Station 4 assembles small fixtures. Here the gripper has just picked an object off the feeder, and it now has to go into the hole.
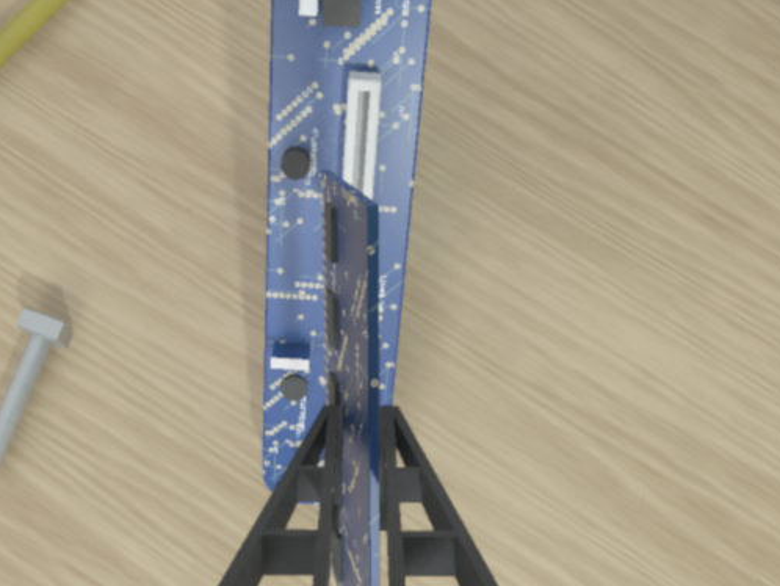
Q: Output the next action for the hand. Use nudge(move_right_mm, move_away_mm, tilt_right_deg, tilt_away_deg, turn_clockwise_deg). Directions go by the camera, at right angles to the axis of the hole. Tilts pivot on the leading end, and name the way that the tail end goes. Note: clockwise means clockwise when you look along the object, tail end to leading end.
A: nudge(3.3, -4.1, -10, 12, 3)
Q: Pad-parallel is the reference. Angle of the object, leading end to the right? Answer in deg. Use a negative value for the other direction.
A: -11
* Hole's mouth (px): (352, 270)
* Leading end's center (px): (329, 380)
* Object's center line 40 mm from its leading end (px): (373, 466)
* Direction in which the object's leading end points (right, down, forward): [-0.20, -0.34, 0.92]
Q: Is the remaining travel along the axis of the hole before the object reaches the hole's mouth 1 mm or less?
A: No
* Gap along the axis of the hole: 40.2 mm
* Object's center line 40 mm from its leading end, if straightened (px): (320, 516)
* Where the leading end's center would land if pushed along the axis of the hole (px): (335, 287)
